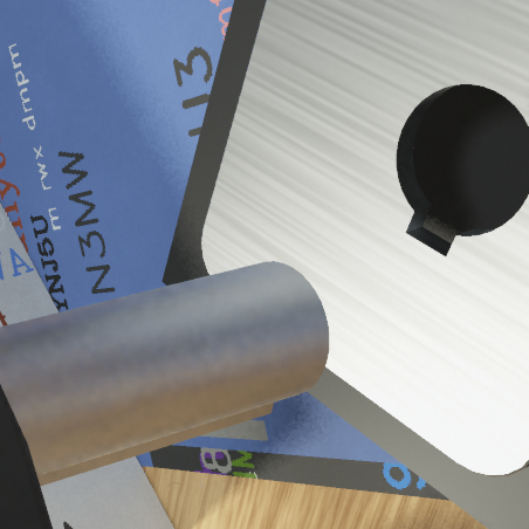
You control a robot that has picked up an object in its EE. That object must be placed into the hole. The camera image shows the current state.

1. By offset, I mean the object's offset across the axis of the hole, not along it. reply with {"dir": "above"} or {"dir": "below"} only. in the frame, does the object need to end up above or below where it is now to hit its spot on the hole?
{"dir": "above"}
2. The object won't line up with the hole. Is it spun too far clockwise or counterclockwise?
It's spun 7° too far counterclockwise.
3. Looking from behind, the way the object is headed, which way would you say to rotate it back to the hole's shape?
Clockwise.
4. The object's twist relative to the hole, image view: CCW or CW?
CCW
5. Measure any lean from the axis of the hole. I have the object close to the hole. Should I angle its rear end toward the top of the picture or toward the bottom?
Bottom
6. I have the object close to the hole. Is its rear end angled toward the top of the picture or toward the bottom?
Top
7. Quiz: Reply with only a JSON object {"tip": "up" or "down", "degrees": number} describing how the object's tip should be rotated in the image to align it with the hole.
{"tip": "up", "degrees": 5}
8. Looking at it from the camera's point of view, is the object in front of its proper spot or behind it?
behind
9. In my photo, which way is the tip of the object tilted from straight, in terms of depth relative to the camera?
Toward the camera
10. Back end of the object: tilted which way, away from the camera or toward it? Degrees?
Away from the camera, 4°
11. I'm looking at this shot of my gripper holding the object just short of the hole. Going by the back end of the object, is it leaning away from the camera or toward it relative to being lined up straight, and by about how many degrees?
Away from the camera, 4°
